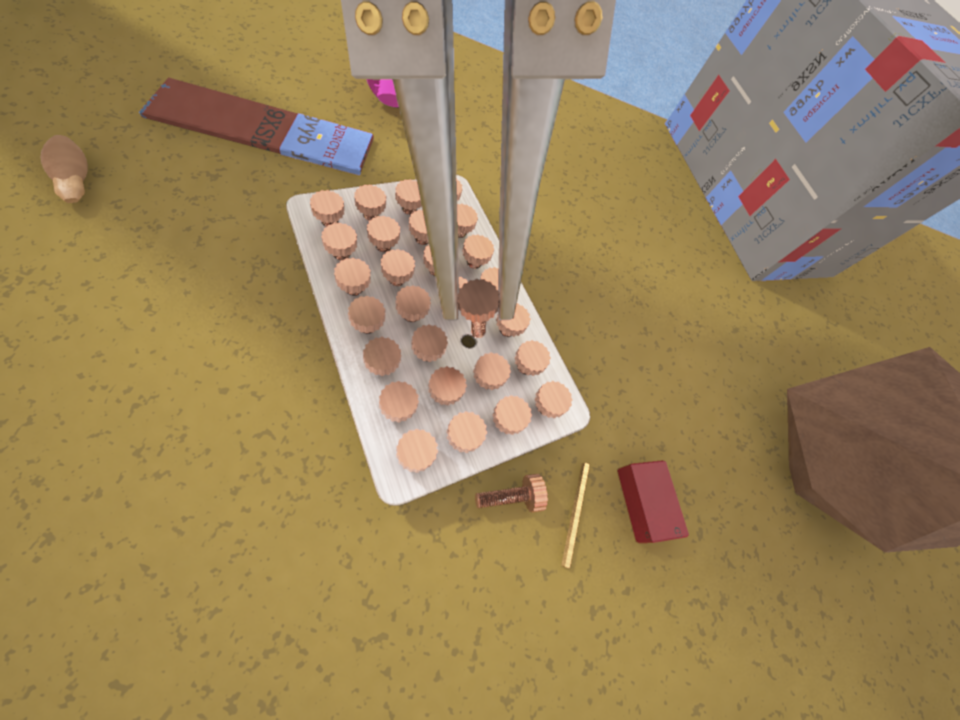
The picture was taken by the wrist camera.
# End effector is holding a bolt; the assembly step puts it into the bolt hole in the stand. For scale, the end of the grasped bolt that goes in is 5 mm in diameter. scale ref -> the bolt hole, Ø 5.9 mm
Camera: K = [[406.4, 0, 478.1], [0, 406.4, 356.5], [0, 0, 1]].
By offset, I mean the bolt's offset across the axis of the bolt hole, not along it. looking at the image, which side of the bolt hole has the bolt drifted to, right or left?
right

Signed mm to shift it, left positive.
1.9 mm

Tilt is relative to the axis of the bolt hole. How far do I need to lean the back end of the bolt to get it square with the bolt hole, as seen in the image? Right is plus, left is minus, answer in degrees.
10°

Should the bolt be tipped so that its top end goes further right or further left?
right

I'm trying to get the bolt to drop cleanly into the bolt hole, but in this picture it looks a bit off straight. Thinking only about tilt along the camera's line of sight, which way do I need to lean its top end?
Away from the camera

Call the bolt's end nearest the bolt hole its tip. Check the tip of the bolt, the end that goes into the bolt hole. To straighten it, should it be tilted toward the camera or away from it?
Toward the camera

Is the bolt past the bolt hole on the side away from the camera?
No

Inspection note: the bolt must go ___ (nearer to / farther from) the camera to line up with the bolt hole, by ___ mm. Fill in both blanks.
Farther from, 4.3 mm

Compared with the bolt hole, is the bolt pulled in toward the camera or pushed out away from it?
Pulled in
